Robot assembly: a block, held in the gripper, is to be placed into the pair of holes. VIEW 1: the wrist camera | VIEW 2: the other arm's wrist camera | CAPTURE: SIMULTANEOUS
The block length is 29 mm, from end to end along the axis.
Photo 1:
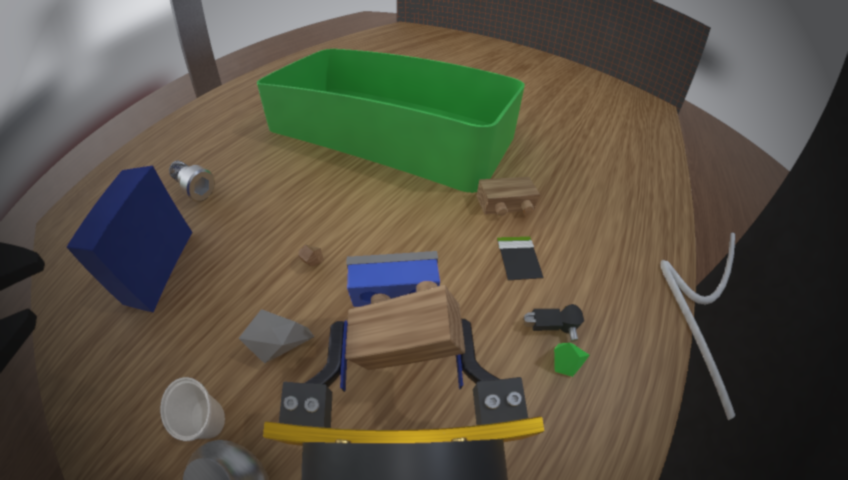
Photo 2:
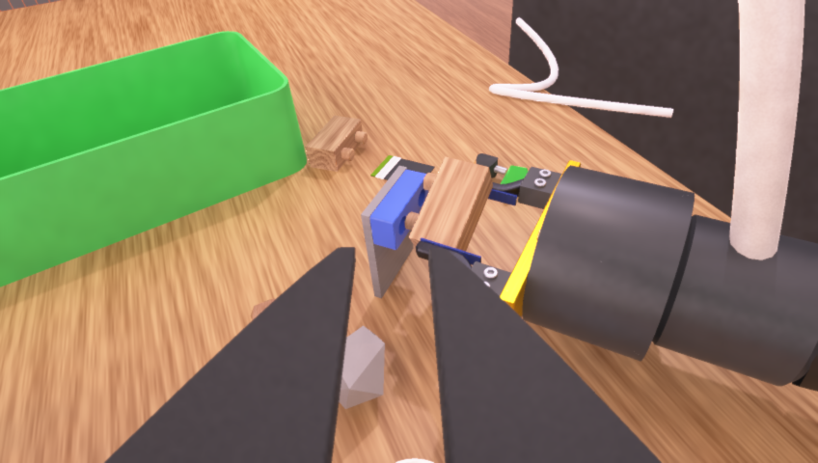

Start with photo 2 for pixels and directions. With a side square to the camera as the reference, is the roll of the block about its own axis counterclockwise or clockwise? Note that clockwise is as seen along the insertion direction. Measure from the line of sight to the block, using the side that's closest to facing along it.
Clockwise
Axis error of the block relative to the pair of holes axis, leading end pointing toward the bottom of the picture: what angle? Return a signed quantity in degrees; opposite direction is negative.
-2
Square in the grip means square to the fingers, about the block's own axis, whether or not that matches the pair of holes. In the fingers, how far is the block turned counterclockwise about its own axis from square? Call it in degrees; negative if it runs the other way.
25
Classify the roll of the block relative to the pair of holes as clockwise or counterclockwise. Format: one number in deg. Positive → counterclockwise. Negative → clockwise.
25
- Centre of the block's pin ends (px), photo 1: (403, 291)
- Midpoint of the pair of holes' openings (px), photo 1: (394, 295)
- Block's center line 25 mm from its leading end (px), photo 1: (404, 347)
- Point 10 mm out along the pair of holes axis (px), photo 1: (395, 316)
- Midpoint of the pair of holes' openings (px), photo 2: (412, 211)
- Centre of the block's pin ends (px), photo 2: (417, 200)
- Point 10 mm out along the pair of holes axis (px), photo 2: (432, 216)
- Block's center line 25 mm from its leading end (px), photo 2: (466, 214)
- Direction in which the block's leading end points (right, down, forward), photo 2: [-0.88, -0.27, 0.38]
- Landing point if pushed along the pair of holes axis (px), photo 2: (415, 199)
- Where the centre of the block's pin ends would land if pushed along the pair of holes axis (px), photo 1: (402, 290)
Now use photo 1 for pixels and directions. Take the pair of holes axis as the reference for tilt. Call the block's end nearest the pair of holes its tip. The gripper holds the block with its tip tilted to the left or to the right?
The tip is tilted to the right.
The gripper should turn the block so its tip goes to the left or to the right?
So the tip goes to the left.
